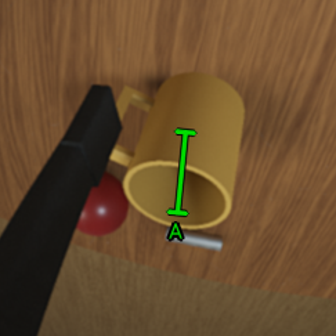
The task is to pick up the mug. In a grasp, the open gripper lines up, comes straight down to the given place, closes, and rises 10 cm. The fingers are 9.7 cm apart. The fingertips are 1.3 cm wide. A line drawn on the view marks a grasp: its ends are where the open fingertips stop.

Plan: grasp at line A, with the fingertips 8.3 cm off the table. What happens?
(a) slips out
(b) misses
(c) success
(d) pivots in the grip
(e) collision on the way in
c
